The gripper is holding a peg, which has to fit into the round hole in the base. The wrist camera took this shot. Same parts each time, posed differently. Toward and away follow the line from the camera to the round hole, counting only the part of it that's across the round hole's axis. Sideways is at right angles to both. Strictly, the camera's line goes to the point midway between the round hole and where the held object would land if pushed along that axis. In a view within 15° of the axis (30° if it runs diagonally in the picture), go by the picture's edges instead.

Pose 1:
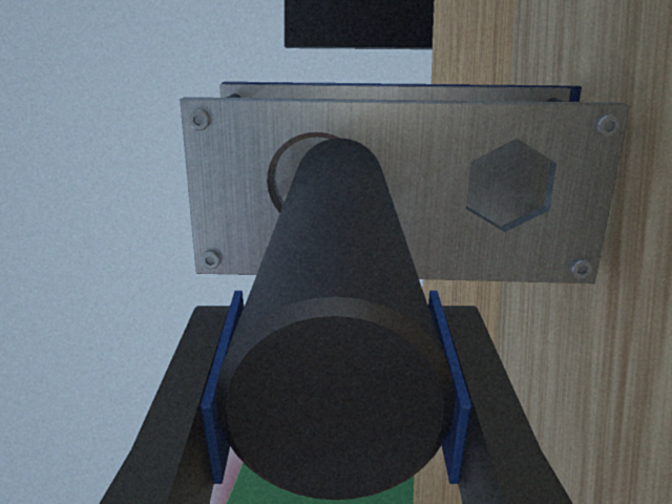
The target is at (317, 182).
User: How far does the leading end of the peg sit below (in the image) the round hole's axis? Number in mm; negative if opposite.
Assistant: -0.7
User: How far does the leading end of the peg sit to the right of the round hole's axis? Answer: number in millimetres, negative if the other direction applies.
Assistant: 6.6
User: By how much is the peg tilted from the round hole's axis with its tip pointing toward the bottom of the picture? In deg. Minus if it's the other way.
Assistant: 2

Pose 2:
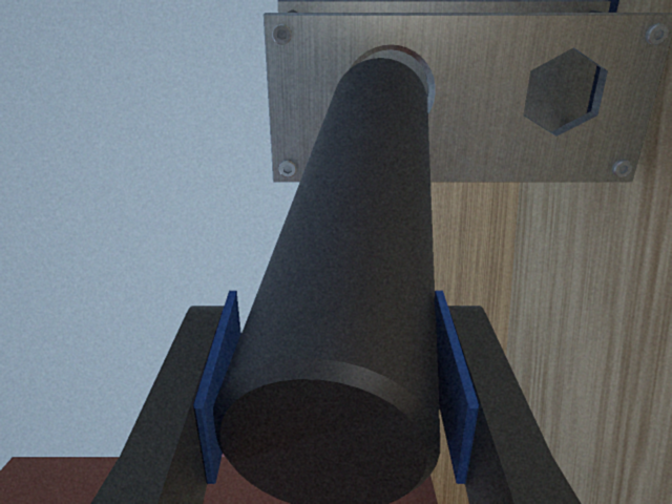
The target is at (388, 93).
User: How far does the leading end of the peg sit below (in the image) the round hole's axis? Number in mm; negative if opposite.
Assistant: -3.5
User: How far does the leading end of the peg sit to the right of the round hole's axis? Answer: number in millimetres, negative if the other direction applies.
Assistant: -4.8
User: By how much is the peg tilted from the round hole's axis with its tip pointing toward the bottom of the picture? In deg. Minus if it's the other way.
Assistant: -6

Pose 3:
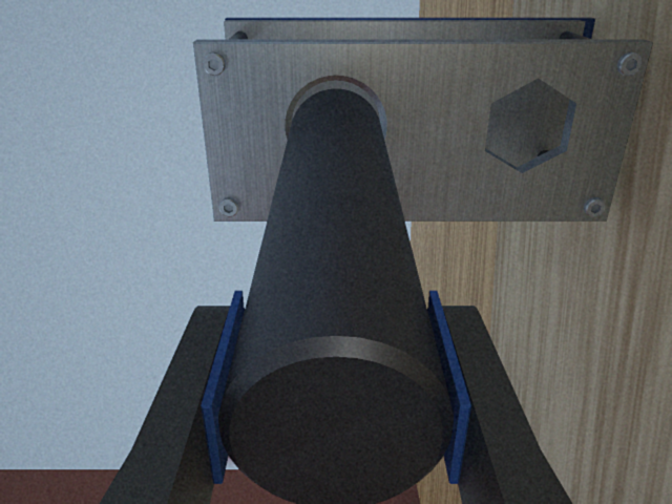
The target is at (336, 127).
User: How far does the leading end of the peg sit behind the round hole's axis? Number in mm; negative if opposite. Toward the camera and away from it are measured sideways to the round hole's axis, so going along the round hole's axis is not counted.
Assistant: 0.0
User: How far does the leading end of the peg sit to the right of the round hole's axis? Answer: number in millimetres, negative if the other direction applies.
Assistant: 0.0
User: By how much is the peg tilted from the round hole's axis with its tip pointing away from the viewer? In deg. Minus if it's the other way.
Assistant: 0

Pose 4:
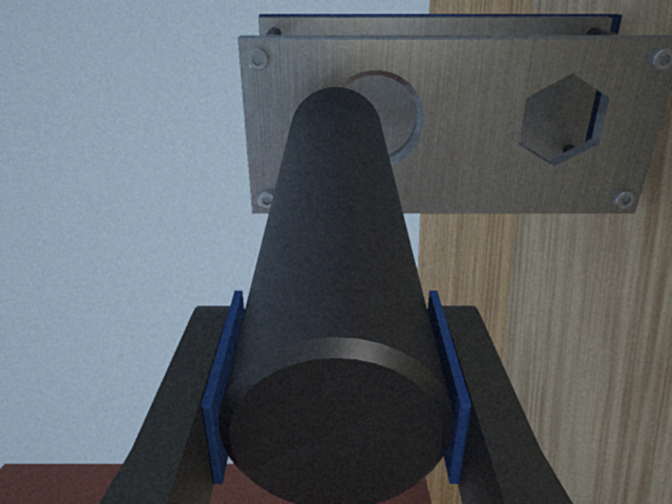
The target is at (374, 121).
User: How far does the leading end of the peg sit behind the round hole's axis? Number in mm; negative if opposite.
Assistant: -1.5
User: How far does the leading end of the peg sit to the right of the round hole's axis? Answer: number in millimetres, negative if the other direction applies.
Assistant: -11.3
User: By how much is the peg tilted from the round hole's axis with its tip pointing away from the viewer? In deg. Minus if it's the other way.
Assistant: 0

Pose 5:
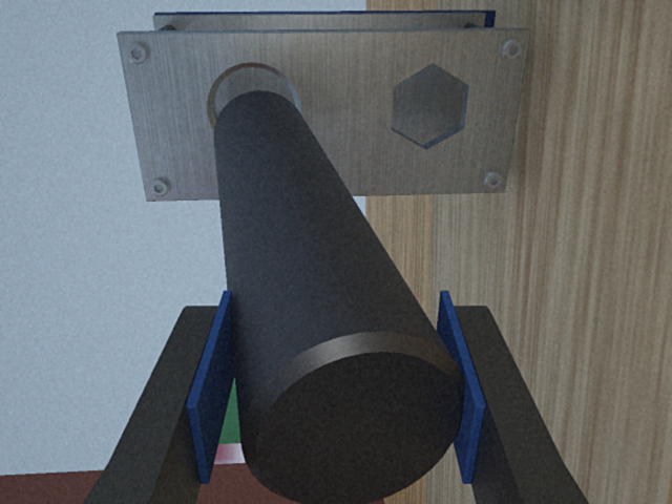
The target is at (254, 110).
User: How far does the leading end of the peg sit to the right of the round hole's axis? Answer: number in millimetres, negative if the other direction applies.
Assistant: 3.3
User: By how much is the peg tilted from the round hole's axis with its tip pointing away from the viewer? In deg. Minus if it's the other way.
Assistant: 2

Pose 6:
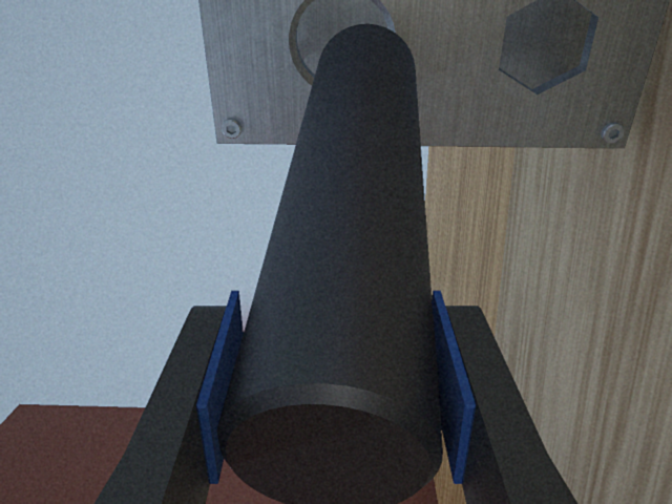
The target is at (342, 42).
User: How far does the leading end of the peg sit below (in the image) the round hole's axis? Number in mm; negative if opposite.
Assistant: 4.5
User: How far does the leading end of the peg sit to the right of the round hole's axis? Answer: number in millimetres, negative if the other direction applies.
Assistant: 6.7
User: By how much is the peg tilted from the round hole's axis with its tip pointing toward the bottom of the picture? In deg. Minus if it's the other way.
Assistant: -6

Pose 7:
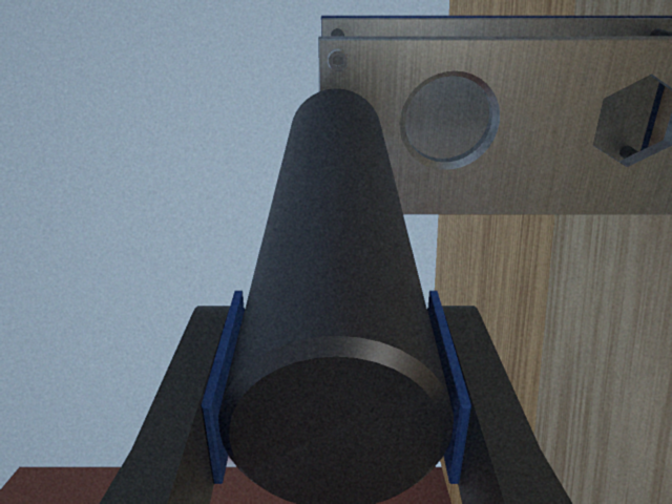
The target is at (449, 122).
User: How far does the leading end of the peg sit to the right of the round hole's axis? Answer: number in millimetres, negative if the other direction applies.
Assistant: -31.8
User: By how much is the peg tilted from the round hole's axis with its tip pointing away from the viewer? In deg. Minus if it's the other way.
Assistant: 0

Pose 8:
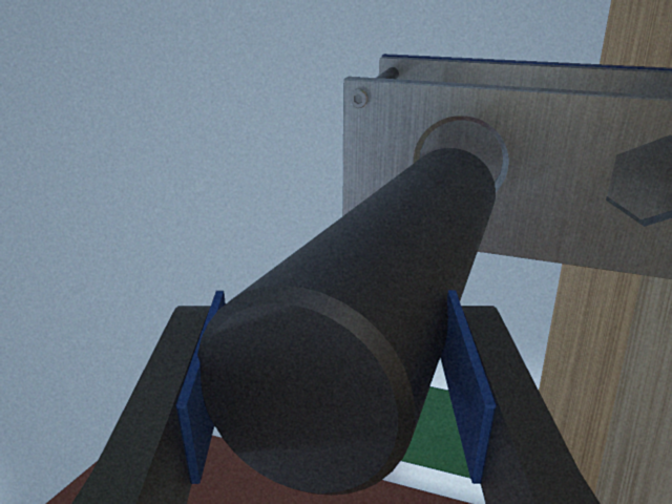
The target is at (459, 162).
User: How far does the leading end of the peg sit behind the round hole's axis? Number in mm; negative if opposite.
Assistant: 1.9
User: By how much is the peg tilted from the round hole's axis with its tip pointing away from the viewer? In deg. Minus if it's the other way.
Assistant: 8
